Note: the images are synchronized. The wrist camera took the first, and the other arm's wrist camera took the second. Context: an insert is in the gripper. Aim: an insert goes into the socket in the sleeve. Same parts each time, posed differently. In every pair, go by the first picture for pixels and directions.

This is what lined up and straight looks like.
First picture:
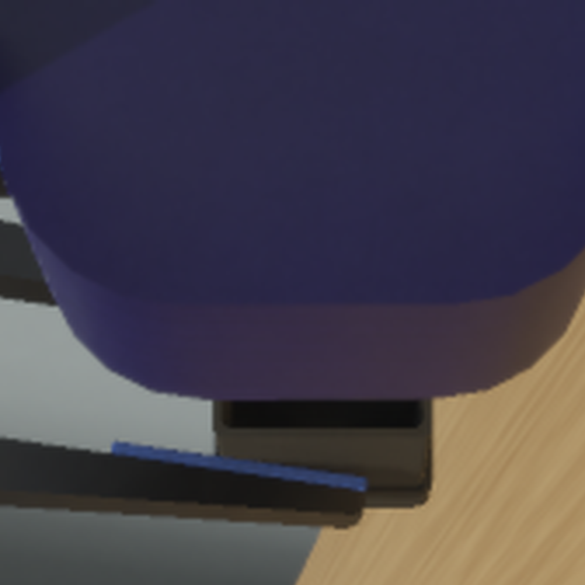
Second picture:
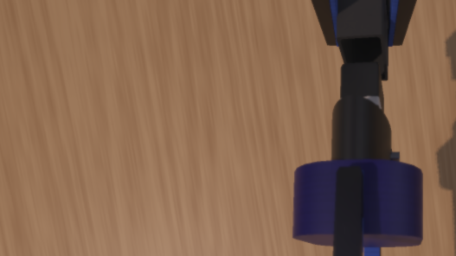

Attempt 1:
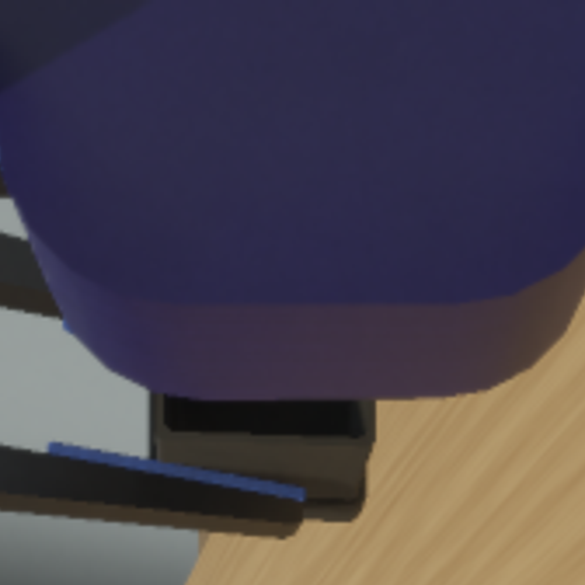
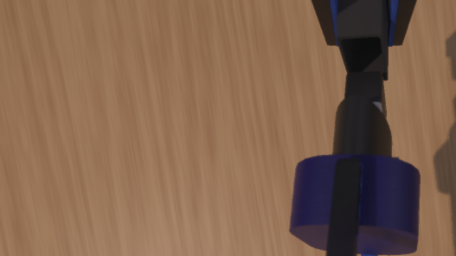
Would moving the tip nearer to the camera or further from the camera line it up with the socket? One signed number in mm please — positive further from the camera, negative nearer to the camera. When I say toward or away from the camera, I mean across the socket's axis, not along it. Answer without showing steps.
-1.9

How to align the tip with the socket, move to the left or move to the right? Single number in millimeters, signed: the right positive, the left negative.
-6.7

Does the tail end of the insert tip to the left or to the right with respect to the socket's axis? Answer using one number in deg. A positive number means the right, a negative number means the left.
-6

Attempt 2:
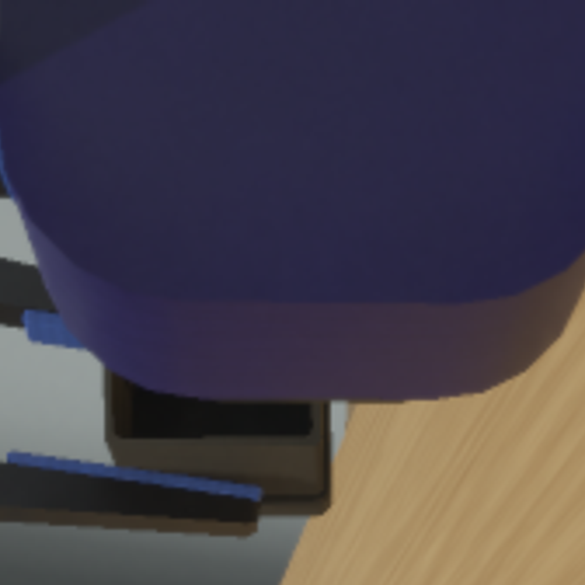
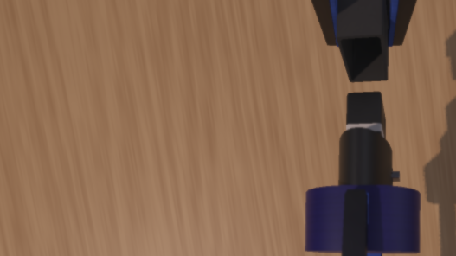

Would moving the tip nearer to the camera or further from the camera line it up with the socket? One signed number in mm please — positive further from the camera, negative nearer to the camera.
+1.8

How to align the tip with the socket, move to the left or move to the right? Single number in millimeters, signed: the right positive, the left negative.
-13.8

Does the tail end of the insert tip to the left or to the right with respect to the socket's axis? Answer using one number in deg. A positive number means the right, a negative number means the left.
+2

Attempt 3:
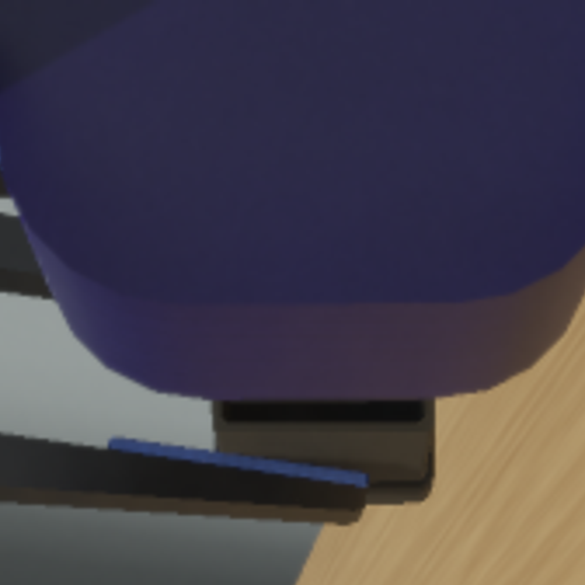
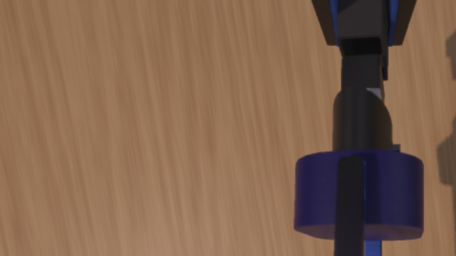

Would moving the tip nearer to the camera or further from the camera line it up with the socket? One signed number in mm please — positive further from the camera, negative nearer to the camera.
-0.2

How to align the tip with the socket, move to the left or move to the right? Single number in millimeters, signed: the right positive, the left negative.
+0.1

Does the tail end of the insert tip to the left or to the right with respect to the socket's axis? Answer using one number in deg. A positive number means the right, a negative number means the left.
0
